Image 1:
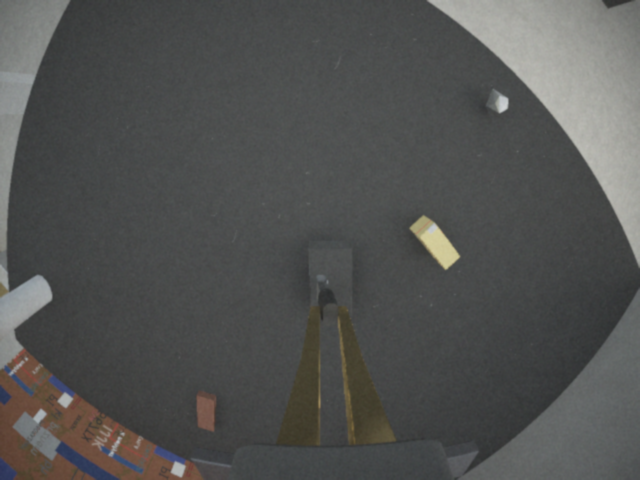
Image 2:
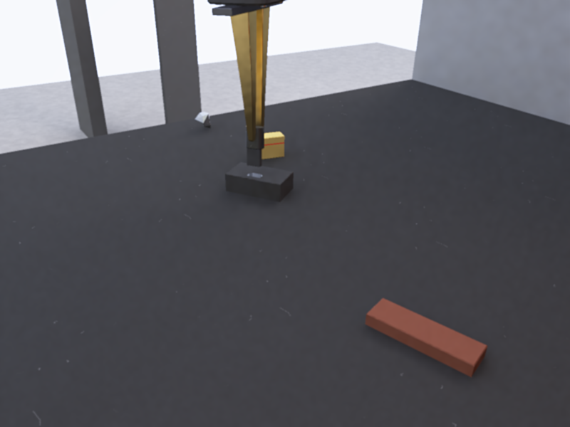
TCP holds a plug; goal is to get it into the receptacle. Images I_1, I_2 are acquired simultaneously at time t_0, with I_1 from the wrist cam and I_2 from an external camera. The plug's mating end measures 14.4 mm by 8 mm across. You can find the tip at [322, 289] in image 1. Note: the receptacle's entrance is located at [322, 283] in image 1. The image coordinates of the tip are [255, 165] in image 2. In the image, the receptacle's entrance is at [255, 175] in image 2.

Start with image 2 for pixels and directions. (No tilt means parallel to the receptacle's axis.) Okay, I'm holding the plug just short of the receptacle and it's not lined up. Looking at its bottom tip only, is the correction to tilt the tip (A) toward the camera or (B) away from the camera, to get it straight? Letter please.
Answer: B

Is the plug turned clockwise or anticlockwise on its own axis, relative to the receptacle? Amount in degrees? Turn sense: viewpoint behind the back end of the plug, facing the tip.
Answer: clockwise, 2 degrees
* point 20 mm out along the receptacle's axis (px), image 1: [322, 295]
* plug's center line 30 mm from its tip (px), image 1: [328, 308]
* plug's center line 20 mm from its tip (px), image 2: [255, 145]
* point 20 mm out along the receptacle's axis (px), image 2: [254, 156]
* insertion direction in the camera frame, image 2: [-0.01, 0.88, 0.48]
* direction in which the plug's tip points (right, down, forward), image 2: [-0.02, 0.94, 0.35]
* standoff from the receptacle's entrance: 11 mm
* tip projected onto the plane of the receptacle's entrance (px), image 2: [255, 175]
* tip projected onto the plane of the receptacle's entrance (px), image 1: [322, 283]
